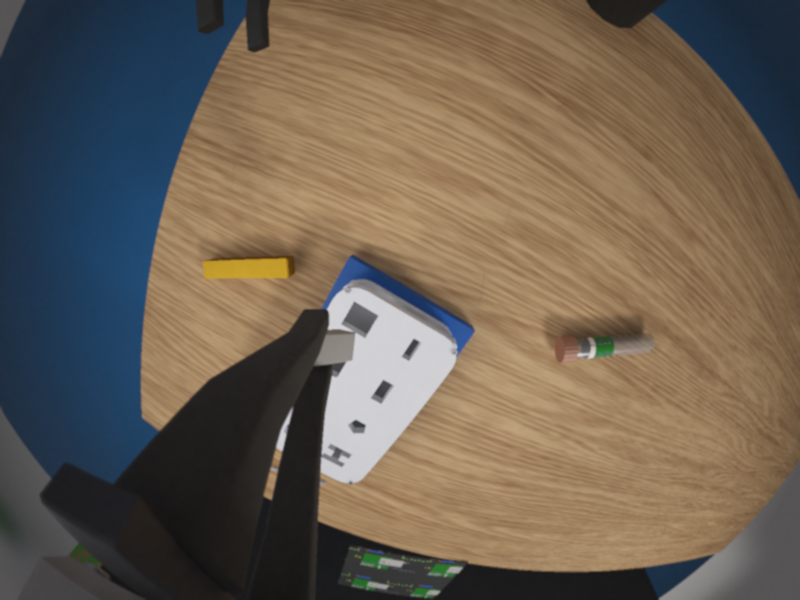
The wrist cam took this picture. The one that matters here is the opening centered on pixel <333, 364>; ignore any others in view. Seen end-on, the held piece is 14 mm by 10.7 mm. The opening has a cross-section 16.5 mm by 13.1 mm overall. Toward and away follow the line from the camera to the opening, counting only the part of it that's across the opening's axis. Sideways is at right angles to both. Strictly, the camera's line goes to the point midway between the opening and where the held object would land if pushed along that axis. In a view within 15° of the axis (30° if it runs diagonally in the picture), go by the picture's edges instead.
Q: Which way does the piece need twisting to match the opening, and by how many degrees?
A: Clockwise, 28.3°
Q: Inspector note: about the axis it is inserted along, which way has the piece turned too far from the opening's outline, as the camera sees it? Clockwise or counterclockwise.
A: counterclockwise
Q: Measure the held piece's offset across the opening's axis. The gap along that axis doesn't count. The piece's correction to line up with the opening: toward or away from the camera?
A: Away
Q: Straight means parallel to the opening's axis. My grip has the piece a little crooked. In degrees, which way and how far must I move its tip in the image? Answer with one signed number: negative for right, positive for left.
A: 32.5°
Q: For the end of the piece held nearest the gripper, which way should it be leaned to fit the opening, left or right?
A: right
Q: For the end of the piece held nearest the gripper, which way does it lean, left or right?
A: left
